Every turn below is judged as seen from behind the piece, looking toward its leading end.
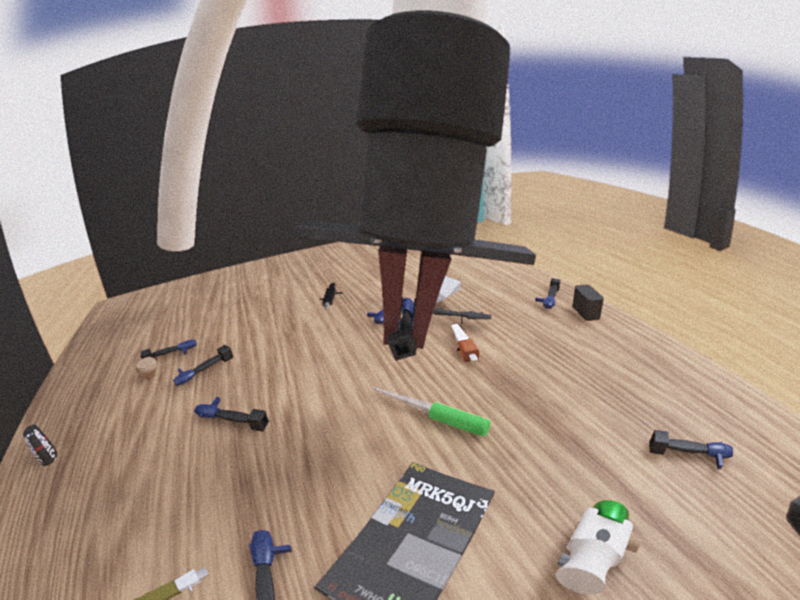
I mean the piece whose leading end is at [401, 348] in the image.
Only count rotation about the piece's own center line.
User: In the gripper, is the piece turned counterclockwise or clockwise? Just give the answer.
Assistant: Clockwise
